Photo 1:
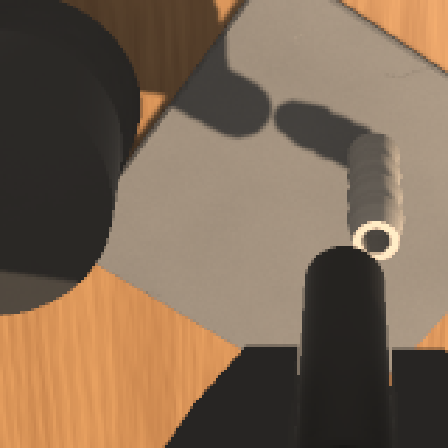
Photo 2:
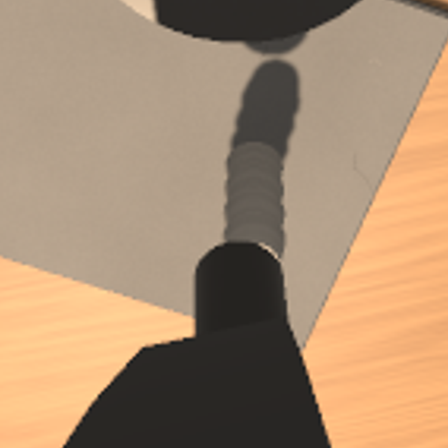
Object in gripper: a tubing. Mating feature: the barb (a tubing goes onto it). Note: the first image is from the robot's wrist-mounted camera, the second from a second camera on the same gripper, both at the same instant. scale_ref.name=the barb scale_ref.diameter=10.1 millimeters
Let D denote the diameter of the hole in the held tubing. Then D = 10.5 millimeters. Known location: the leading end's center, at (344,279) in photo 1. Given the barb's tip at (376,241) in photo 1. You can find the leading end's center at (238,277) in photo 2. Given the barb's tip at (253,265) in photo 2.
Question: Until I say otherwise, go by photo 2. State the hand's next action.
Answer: Swing the tubing's back end 3 degrees left, pivoting on its leading end. Move the tubing 2 mm right and 5 mm farther from the camera. Then push it straight on.
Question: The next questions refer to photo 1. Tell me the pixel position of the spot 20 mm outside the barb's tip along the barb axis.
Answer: (378,316)
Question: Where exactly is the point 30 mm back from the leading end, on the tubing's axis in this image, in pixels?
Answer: (344,403)
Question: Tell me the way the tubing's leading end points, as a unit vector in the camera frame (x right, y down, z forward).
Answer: [0.03, -0.31, 0.95]
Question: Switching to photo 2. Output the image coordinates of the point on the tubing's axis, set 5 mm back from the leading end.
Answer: (240,299)
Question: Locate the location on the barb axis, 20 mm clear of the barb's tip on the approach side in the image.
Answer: (253,351)
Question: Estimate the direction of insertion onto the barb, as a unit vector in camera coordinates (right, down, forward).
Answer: [0.04, -0.36, 0.93]
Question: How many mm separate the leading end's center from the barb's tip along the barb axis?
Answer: 10 mm
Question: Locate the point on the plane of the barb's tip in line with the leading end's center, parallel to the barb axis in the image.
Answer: (239,238)
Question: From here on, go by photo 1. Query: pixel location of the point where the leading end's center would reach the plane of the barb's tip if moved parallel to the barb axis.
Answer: (345,244)
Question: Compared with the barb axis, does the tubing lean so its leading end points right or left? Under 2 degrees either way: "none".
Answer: none
